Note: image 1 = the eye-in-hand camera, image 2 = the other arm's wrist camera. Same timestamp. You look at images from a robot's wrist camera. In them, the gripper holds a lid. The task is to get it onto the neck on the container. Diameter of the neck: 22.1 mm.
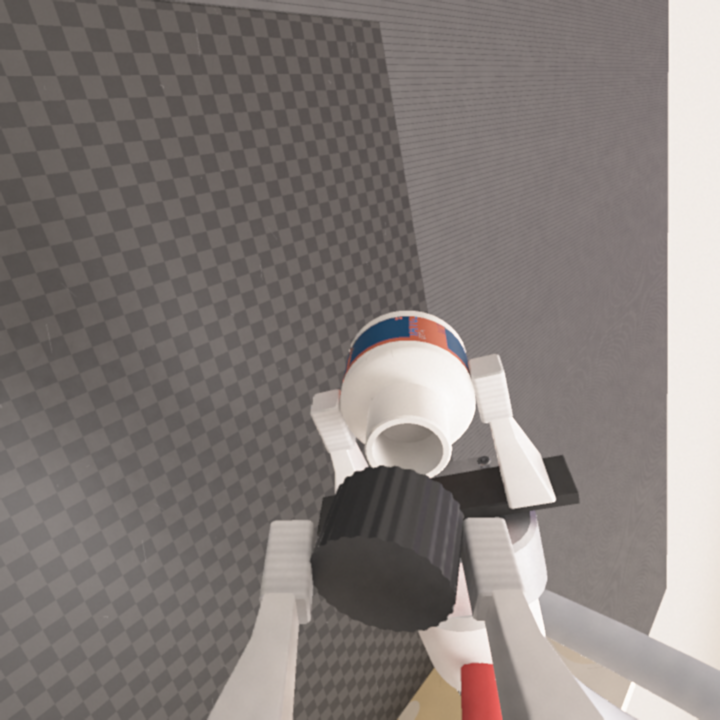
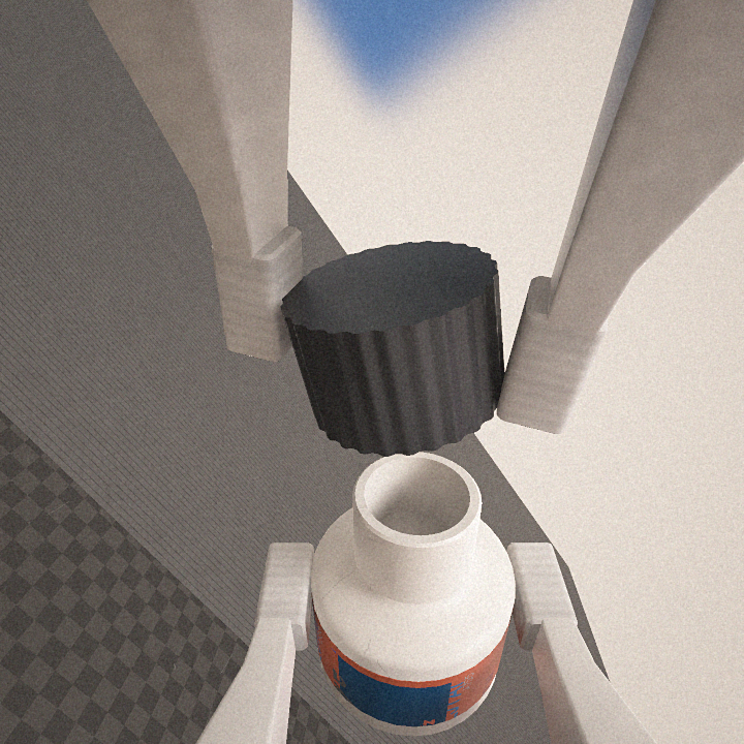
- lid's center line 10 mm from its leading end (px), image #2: [396, 333]
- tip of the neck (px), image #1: [407, 451]
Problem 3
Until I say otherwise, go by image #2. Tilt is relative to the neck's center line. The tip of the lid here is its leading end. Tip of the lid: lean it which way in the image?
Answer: Left
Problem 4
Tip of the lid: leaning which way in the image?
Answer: Right
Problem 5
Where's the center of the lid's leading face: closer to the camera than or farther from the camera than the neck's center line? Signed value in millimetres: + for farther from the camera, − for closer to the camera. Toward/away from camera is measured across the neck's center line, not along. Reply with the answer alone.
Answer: 0
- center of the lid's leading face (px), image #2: [407, 391]
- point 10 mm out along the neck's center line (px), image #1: [408, 479]
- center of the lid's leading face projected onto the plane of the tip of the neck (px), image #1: [398, 451]
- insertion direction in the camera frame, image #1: [0.07, -0.51, 0.86]
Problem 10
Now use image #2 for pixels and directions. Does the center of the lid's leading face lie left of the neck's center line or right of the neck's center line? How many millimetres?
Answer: 2 mm left
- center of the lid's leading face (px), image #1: [397, 513]
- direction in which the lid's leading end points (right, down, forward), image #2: [0.18, 0.83, 0.53]
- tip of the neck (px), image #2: [416, 492]
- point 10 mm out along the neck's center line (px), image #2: [419, 448]
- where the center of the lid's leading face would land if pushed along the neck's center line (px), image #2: [403, 490]
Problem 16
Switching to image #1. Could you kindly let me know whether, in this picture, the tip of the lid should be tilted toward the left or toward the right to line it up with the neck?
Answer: The tip should be tilted toward the left.
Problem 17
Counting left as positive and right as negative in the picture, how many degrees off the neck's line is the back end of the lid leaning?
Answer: 10.5°
